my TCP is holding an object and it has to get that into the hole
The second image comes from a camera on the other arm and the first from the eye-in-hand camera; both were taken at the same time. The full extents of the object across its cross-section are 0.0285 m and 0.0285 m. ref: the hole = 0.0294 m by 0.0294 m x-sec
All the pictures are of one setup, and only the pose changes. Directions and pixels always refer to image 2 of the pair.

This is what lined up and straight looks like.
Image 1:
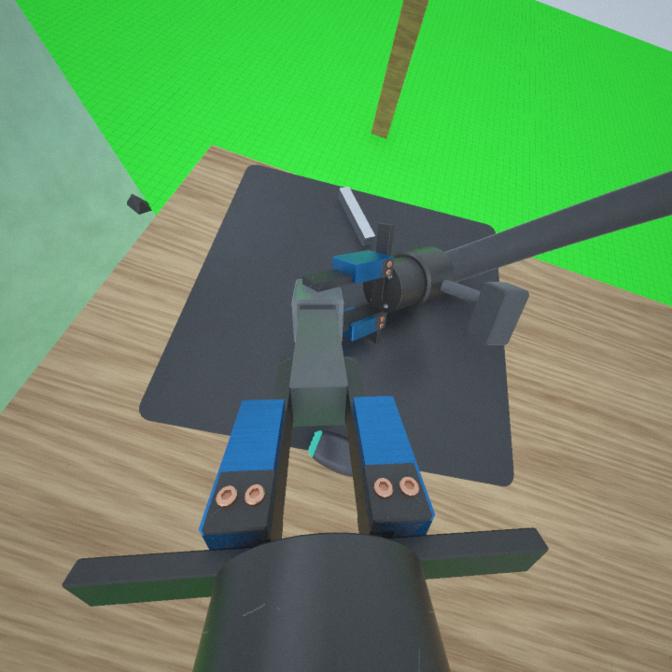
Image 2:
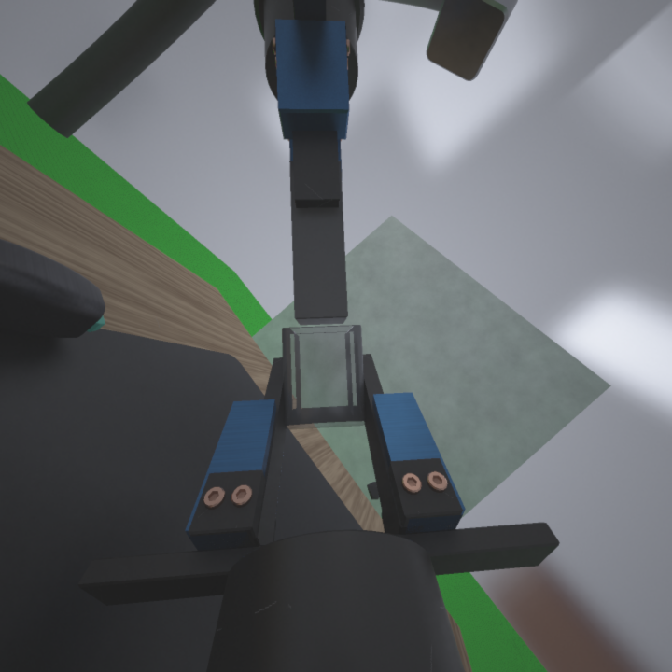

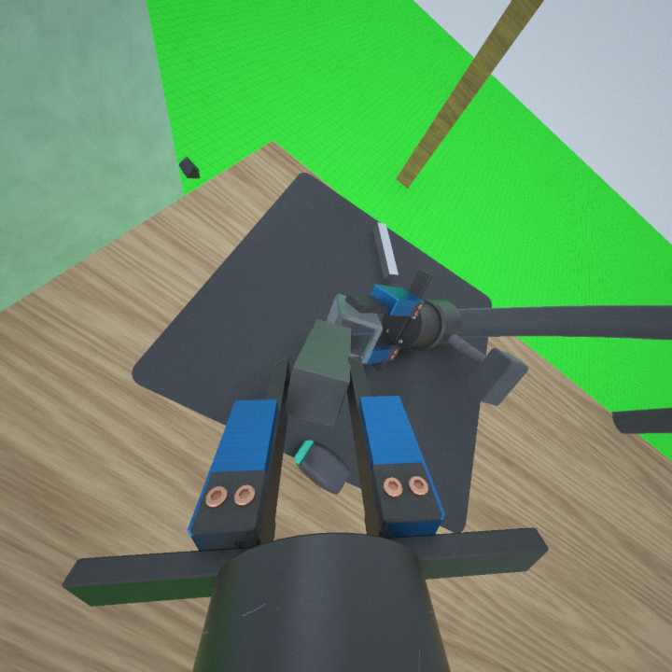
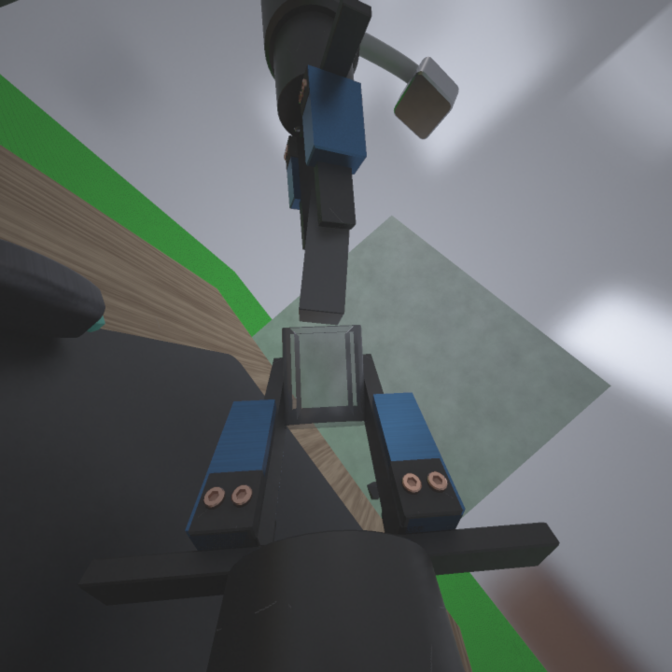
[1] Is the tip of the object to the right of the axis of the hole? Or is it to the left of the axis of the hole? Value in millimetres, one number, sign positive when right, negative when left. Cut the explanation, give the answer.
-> -0.9

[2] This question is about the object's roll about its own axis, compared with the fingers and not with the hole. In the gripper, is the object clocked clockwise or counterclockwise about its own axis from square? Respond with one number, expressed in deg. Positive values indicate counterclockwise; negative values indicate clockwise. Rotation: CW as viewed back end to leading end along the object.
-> -15
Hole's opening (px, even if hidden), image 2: [321, 330]
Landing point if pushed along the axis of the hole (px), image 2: [320, 333]
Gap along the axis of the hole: 10.2 mm

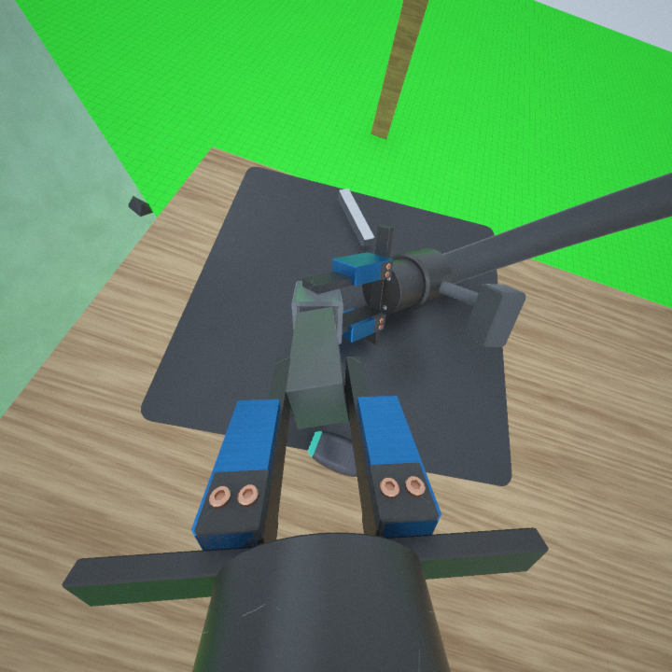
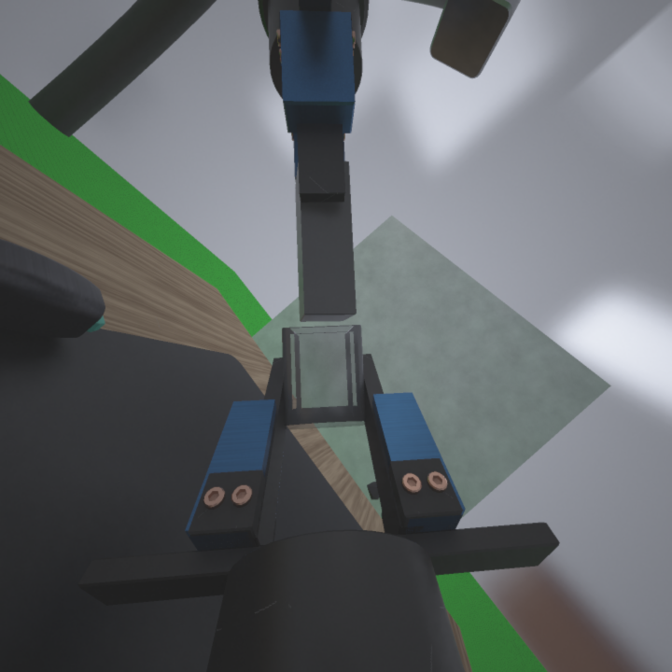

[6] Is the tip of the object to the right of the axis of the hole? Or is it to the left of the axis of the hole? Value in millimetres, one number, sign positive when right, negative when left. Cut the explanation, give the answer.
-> +2.7

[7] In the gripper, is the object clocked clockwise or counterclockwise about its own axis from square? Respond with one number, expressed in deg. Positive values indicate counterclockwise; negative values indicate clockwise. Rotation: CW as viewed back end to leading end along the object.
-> +10
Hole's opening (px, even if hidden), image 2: [321, 330]
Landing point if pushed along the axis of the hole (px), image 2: [326, 329]
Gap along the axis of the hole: 6.8 mm

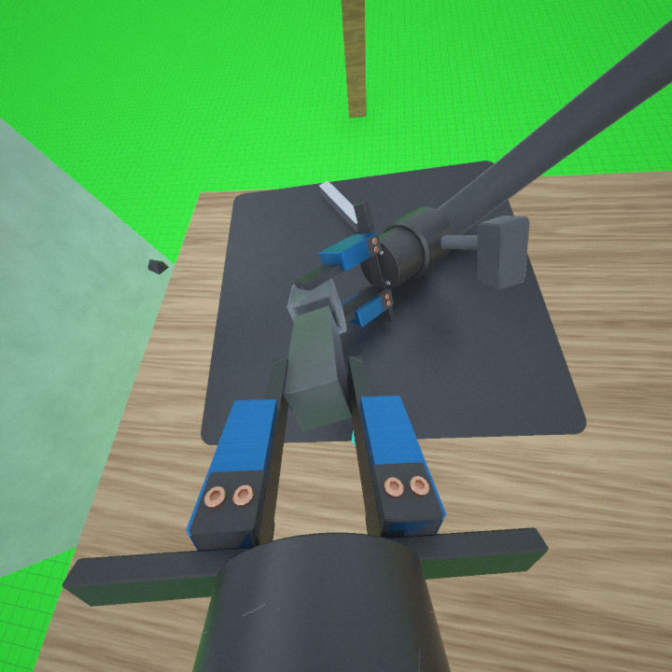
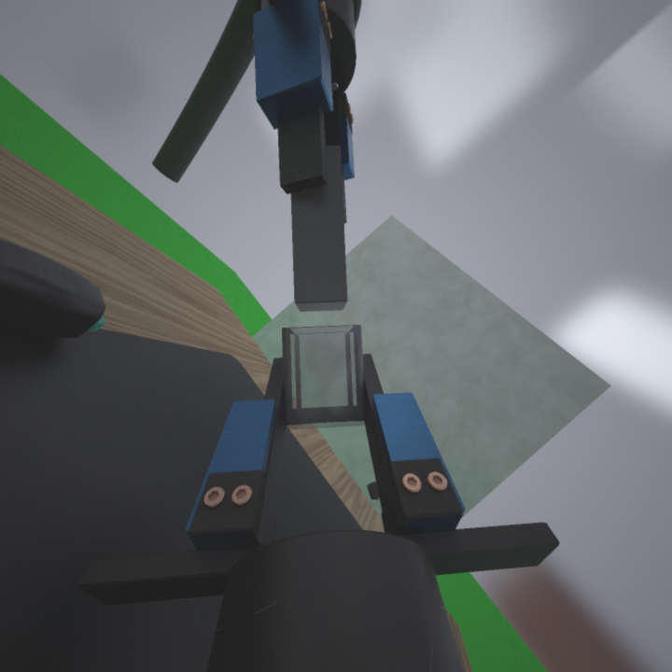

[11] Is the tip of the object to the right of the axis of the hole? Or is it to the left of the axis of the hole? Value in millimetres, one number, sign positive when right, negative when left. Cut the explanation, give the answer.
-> +0.2

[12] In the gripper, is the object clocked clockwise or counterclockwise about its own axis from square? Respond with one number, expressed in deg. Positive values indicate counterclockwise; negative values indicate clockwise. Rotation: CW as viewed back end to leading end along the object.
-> +19
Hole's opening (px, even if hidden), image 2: [321, 330]
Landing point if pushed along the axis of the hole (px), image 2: [322, 330]
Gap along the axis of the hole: 13.6 mm

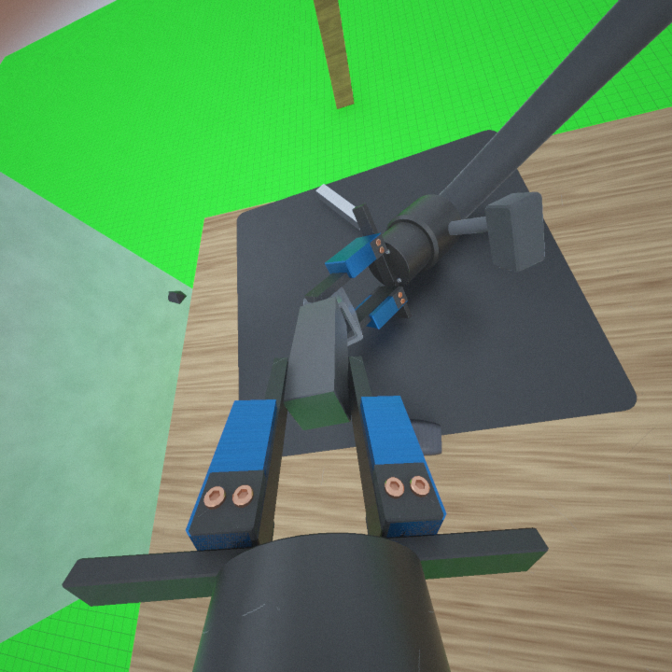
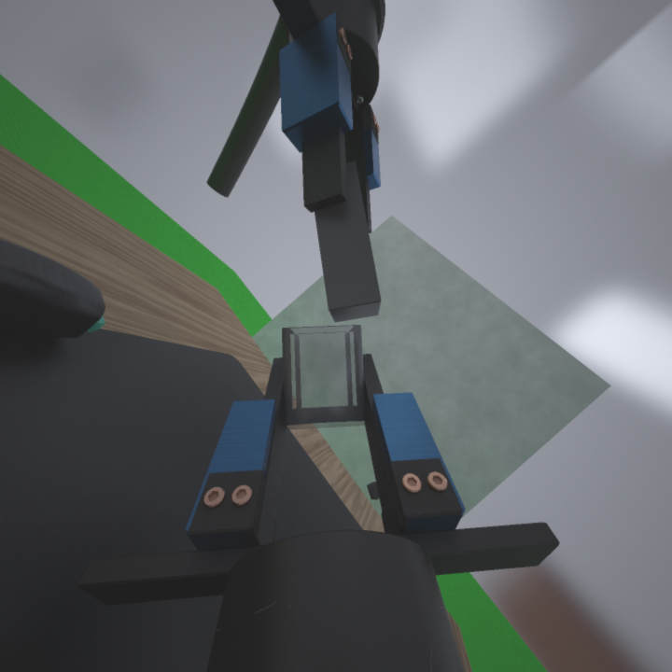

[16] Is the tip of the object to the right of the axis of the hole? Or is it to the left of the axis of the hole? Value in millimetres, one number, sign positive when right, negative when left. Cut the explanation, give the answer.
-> +20.2

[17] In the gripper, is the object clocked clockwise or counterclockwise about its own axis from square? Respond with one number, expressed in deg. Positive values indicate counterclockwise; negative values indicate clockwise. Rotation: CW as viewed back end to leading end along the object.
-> +20
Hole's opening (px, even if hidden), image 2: [321, 330]
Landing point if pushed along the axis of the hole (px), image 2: [356, 328]
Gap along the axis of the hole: 8.9 mm

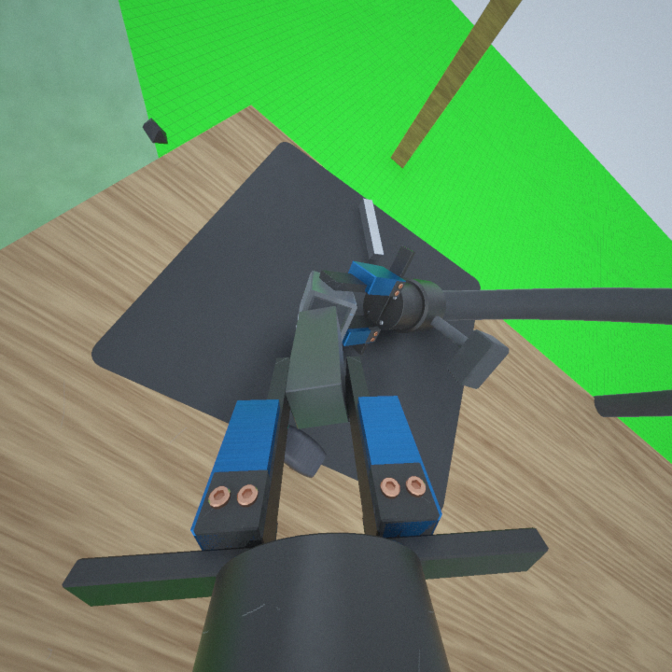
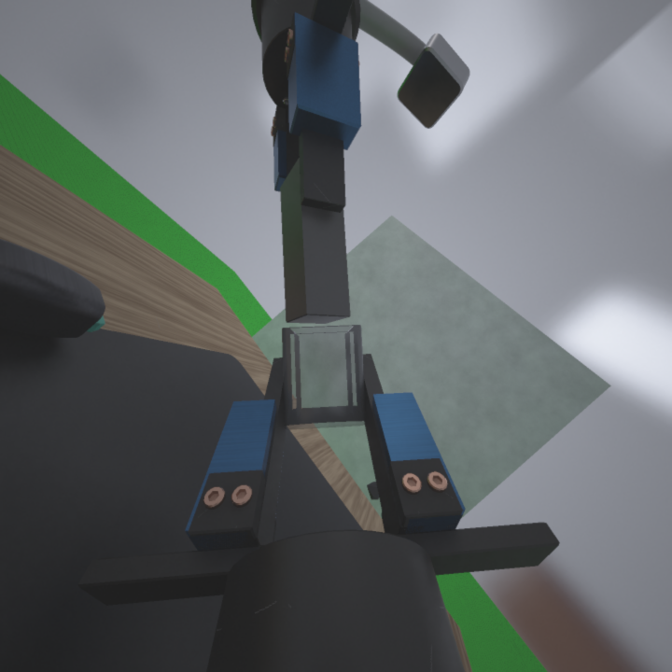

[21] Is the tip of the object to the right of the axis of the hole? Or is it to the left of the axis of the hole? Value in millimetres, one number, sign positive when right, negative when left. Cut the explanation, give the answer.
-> -2.4

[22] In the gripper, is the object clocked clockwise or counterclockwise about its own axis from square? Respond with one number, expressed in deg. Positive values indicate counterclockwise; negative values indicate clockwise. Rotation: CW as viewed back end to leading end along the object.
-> +11
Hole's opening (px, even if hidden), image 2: [321, 330]
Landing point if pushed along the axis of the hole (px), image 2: [317, 330]
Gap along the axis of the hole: 6.5 mm
